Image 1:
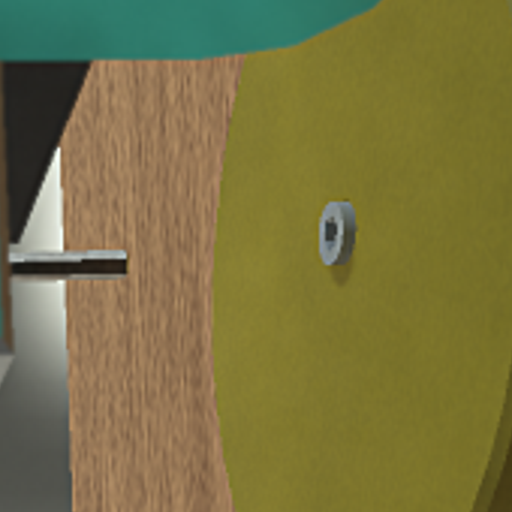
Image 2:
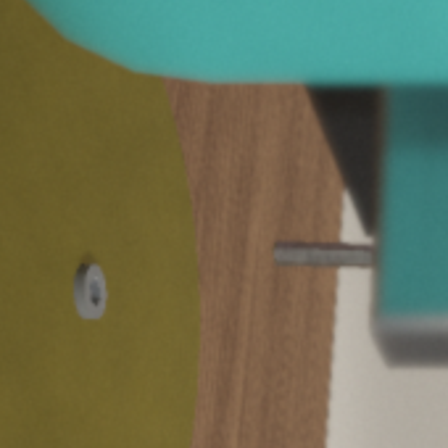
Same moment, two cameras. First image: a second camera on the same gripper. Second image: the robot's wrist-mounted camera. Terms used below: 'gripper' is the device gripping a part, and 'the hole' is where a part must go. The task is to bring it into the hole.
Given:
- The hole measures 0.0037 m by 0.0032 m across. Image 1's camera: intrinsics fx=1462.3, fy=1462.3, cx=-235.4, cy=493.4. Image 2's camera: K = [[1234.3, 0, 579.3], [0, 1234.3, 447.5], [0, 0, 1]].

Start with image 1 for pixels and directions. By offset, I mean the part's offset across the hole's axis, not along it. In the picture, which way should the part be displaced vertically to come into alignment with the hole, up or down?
Up

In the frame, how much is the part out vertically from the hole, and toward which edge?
3.2 mm, toward the bottom edge

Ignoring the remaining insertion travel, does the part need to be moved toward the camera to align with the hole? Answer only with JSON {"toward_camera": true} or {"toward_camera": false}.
{"toward_camera": false}

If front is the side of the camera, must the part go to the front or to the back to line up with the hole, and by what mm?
To the back, 3.4 mm.
